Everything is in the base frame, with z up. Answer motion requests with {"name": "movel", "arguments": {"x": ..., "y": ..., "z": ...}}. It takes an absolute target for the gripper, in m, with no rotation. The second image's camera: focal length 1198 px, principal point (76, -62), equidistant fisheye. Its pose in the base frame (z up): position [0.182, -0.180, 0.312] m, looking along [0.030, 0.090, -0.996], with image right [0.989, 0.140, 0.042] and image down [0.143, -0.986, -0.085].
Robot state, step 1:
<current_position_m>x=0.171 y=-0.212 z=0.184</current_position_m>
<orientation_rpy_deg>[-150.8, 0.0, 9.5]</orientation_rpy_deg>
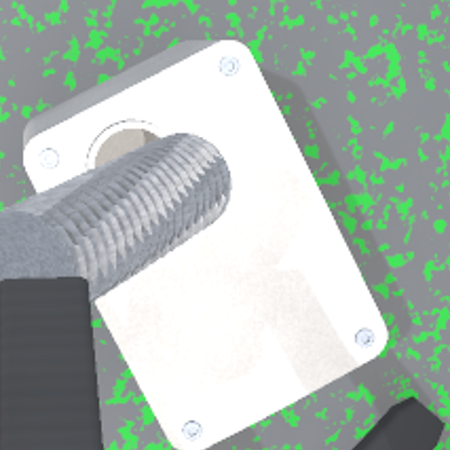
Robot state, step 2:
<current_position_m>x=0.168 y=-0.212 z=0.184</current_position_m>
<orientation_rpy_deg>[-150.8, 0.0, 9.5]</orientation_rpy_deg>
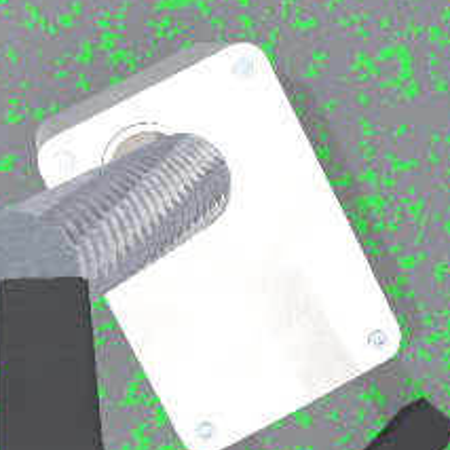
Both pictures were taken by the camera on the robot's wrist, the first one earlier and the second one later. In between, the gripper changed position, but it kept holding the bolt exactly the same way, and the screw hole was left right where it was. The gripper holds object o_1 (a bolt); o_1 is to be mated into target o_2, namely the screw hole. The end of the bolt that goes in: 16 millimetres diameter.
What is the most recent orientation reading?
[-150.8, 0.0, 9.5]

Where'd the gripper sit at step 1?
x=0.171 y=-0.212 z=0.184

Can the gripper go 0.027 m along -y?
{"name": "movel", "arguments": {"x": 0.168, "y": -0.239, "z": 0.184}}
